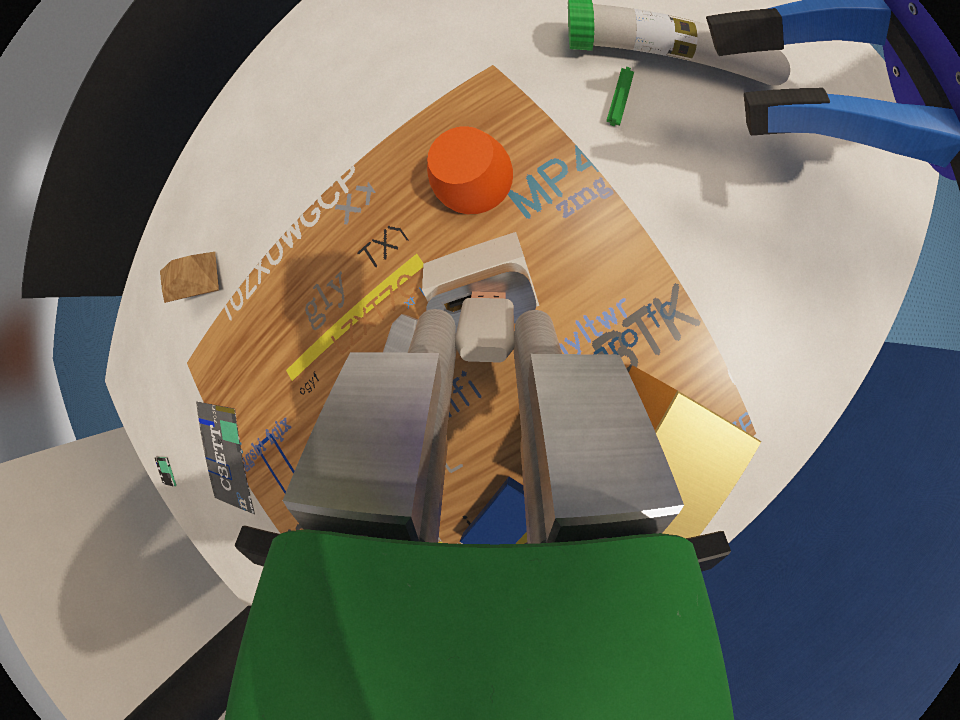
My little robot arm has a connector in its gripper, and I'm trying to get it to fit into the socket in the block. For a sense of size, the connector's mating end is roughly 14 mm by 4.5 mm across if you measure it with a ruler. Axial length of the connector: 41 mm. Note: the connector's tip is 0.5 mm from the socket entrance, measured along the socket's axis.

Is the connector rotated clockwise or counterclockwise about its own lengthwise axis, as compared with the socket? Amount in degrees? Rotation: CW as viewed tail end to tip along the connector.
Clockwise, 20.0°
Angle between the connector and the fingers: 2.9°
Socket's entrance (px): [461, 303]
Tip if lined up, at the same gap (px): [461, 304]
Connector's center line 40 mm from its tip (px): [483, 352]
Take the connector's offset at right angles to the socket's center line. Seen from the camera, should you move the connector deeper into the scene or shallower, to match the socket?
Deeper
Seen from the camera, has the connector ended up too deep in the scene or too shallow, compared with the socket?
Too shallow
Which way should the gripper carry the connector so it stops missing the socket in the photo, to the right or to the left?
It should carry it to the left.
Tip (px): [488, 296]
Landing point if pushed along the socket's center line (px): [488, 295]
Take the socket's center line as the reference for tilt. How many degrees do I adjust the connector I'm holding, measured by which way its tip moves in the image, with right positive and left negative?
-2.6°
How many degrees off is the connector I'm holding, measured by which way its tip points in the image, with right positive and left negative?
2.6°
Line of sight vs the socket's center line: 27.5°
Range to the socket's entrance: 15.3 cm
